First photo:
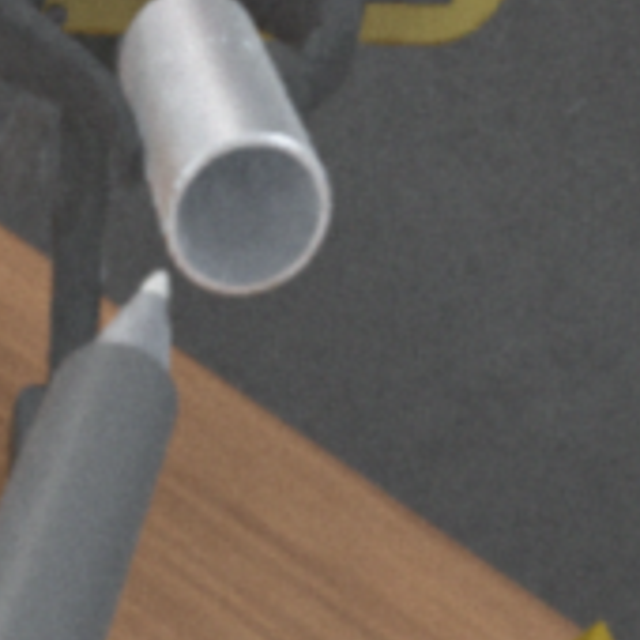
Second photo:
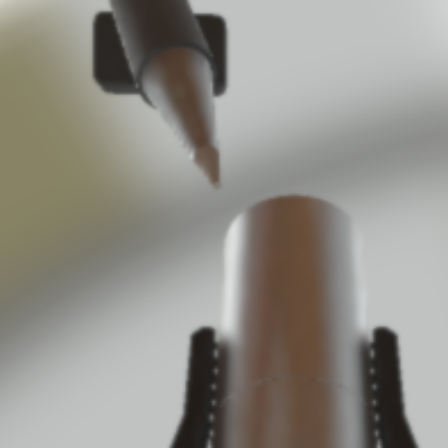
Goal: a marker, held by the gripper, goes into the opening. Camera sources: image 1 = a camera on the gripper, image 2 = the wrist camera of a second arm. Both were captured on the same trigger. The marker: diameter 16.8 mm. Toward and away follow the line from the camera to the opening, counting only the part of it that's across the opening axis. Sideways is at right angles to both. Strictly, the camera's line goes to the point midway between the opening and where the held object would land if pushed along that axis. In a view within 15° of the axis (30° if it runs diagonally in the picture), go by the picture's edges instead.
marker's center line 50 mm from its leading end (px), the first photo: (93, 455)
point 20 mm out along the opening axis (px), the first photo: (270, 276)
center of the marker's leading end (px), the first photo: (160, 277)
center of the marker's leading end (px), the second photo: (217, 185)
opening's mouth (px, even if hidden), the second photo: (294, 248)
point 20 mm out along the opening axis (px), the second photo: (294, 180)
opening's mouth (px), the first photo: (247, 217)
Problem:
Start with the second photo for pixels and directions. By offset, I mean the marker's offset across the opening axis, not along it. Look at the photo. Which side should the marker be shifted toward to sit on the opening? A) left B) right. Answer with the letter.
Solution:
B
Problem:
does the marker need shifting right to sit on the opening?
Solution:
yes
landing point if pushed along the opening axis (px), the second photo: (213, 231)
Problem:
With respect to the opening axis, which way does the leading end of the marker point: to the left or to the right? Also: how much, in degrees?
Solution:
right, 16.1°
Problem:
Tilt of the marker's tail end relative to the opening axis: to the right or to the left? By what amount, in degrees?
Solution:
left, 16.1°
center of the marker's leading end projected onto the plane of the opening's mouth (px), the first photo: (150, 239)
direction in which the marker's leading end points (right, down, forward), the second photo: [0.28, 0.71, -0.65]
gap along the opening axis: 13.2 mm
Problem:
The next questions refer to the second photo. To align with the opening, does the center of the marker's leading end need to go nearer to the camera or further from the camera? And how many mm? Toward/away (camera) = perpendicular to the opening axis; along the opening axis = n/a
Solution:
further, 3.0 mm
